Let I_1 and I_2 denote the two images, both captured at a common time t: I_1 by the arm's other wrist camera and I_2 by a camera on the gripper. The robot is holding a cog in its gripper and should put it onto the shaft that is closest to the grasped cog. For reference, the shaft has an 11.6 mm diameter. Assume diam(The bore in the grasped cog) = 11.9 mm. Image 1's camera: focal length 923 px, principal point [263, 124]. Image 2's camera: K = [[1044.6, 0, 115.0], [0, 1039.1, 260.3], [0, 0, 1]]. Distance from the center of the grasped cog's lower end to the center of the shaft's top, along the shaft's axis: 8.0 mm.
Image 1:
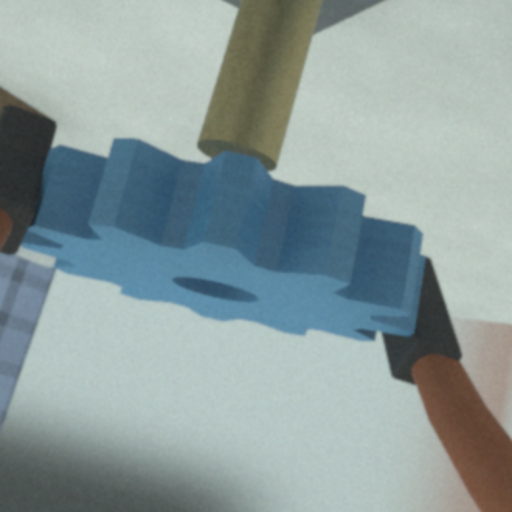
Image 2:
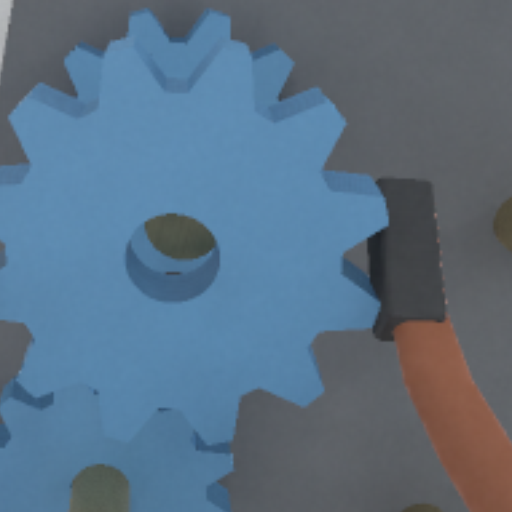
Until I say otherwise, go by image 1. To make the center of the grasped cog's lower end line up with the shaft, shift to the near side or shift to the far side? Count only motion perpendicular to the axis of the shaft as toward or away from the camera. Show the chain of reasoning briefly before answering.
Image 1: leading end at [232, 215], shaft at [236, 156]
Image 2: leading end at [173, 233], shaft at [185, 221]
Let g be the gap along the axis, d the offset away from image 1's camera, and s the offset to the right in image 1
s ≈ 1.8 mm
In image 1 it looks 7.9 mm out along the axis: 0.96 g + 0.29 d = 7.9
In image 2 it looks 1.4 mm out along the axis: 0.27 g - 0.96 d + 0.05 s = 1.4
Solving: g = 8.0 mm, d = 0.9 mm
Answer: near side

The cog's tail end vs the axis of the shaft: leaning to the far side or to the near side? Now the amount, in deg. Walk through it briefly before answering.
Leading end at [232, 215]
10 mm back along its center line: [216, 286]
If it were straight, that would be at [212, 285]
The difference has a component of 0.3 px to the near side
At about 1.14 px/mm, that's 0.3 / 1.14 = 0.3 mm
Its tail end leans asin(0.3 / 10) = 2° that way, so its leading end points to the far side
Answer: near side, 2°

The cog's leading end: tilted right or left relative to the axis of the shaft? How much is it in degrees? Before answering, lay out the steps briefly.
Leading end at [232, 215]
10 mm back along its center line: [216, 286]
If it were straight, that would be at [212, 285]
The difference has a component of 3.4 px right
At about 7.47 px/mm, that's 3.4 / 7.47 = 0.5 mm
Its tail end leans asin(0.5 / 10) = 3° that way, so its leading end points left
Answer: left, 3°
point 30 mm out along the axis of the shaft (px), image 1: [174, 370]
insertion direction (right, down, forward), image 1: [0.26, -0.91, 0.33]
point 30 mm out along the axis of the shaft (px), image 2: [195, 289]
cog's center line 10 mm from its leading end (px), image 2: [172, 257]
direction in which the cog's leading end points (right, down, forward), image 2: [0.06, -0.33, 0.94]
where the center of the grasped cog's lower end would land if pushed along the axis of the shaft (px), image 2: [171, 217]
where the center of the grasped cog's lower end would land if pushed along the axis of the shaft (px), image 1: [248, 161]

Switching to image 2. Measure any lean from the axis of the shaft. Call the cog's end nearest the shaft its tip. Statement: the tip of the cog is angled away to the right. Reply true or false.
true
